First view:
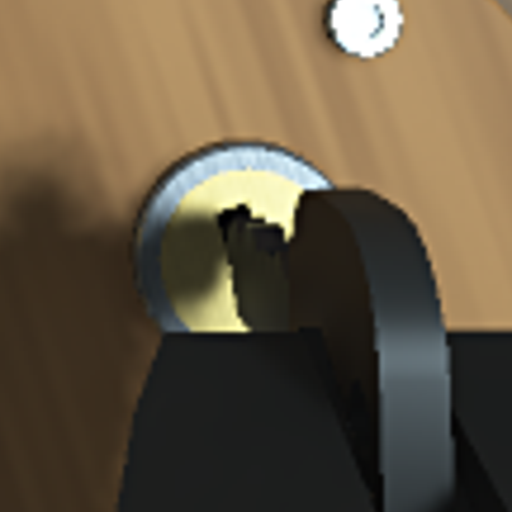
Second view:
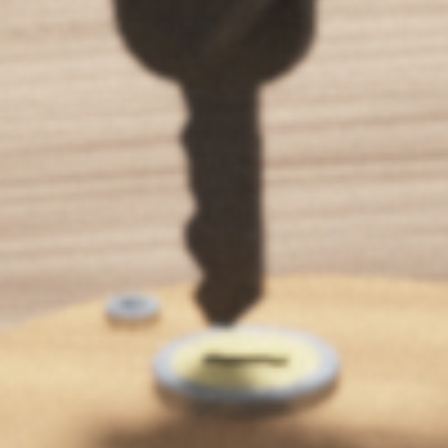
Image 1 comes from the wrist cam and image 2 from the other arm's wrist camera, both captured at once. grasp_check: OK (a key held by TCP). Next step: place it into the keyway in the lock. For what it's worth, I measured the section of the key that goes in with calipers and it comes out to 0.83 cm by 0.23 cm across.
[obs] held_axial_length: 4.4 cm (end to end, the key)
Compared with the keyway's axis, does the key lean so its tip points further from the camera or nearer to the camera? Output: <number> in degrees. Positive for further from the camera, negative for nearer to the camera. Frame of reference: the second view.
0

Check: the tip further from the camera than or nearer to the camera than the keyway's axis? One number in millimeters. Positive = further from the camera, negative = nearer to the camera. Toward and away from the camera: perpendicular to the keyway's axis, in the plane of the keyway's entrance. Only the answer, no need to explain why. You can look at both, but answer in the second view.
0

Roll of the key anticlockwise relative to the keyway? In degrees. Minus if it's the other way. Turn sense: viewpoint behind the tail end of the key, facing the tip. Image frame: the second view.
-18

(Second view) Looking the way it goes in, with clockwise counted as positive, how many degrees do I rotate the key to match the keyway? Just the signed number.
-18

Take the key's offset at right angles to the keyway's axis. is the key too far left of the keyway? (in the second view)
yes
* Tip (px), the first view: (243, 248)
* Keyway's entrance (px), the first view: (249, 260)
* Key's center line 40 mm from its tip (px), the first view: (395, 425)
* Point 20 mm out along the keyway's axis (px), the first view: (307, 329)
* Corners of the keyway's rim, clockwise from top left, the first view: (213, 212), (247, 200), (284, 308), (250, 320)
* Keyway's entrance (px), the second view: (245, 359)
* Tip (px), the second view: (223, 325)
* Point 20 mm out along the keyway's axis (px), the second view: (240, 160)
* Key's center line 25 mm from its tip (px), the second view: (215, 71)
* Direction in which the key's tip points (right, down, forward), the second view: [0.06, 0.90, 0.42]
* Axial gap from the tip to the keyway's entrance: 4 mm
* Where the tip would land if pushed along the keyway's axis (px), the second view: (224, 361)
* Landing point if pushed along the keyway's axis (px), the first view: (234, 239)

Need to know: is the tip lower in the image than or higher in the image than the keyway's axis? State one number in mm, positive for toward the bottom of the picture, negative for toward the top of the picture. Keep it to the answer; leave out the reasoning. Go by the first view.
-2

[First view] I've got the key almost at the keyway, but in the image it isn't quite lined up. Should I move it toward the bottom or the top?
bottom
